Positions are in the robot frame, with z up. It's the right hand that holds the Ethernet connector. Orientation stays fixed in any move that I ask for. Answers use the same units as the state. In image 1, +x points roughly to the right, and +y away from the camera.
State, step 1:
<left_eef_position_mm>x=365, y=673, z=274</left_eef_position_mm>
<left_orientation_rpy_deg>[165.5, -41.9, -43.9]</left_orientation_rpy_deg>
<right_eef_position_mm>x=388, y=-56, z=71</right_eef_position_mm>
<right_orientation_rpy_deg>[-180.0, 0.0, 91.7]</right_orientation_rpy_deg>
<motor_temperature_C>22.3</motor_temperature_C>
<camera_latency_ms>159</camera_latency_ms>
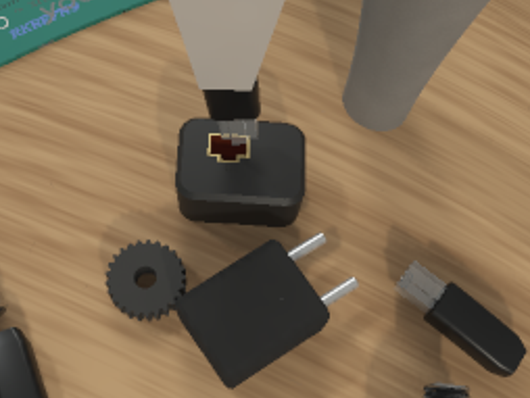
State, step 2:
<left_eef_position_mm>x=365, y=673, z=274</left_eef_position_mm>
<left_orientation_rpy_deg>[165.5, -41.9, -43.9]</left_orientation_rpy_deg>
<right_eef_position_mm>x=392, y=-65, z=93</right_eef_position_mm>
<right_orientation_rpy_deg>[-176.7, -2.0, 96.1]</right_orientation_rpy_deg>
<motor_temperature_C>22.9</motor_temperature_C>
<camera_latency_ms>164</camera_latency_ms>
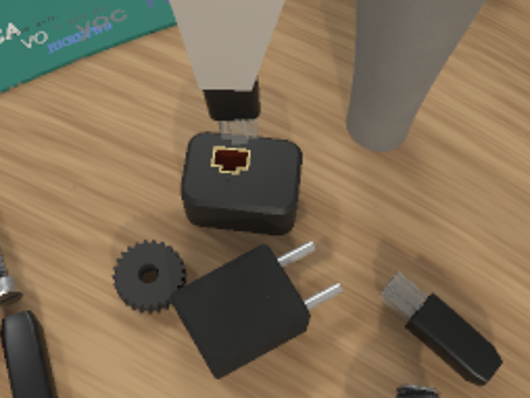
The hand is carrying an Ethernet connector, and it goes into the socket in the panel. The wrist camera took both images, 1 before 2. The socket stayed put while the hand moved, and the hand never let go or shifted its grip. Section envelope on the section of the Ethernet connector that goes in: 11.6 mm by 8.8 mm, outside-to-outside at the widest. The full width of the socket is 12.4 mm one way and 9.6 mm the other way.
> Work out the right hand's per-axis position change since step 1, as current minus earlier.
x=4, y=-9, z=22
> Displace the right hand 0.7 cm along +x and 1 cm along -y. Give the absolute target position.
x=399, y=-75, z=93
